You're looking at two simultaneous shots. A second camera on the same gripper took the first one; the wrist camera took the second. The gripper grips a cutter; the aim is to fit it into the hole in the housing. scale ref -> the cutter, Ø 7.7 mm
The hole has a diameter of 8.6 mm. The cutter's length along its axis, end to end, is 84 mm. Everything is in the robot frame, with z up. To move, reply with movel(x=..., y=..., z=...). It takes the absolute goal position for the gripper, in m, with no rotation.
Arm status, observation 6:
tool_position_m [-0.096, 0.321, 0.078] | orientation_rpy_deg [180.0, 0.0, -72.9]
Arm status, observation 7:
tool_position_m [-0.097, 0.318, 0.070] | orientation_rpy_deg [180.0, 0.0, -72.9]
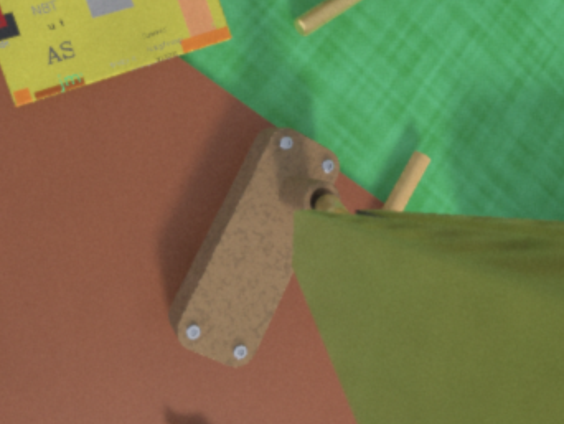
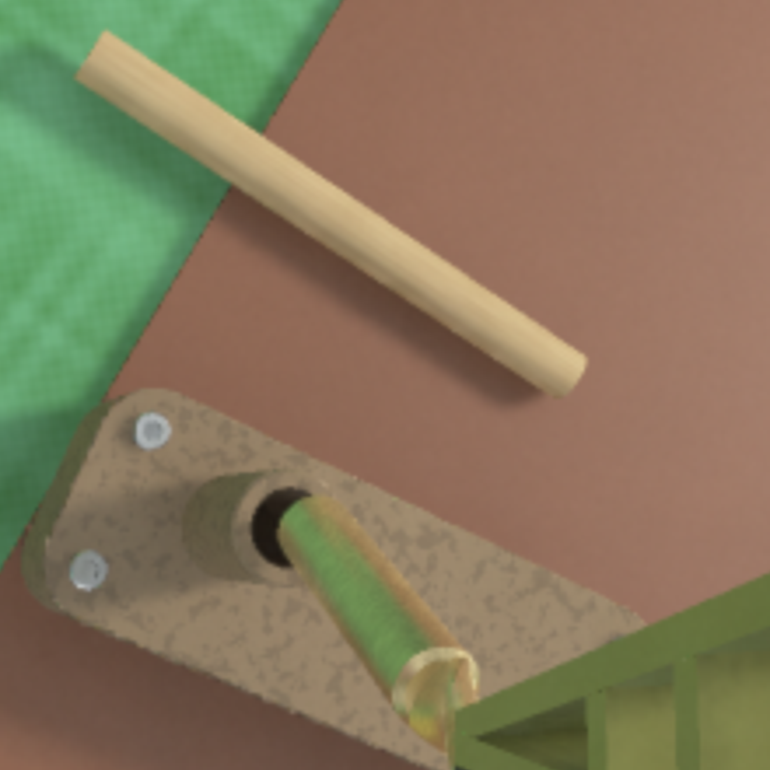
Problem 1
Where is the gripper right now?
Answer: [-0.097, 0.318, 0.070]
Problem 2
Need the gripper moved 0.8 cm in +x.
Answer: movel(x=-0.089, y=0.318, z=0.070)
